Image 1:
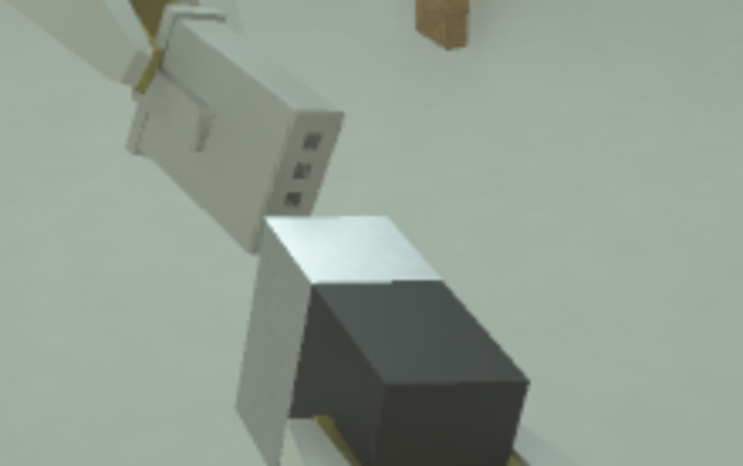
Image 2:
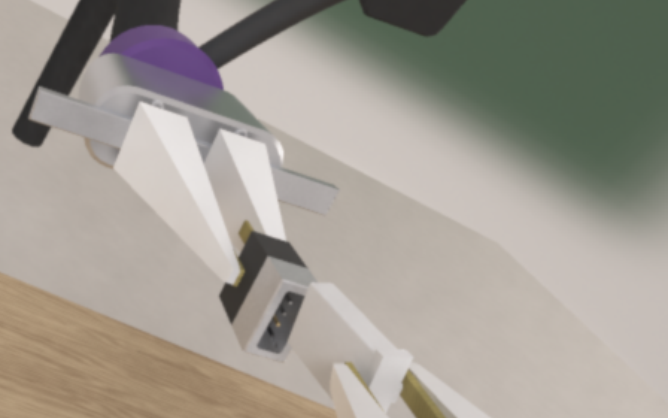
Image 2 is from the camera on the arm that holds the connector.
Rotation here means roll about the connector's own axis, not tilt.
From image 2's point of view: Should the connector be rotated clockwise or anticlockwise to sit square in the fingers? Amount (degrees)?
11° anticlockwise
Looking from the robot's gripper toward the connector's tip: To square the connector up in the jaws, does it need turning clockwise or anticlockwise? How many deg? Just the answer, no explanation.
11° anticlockwise
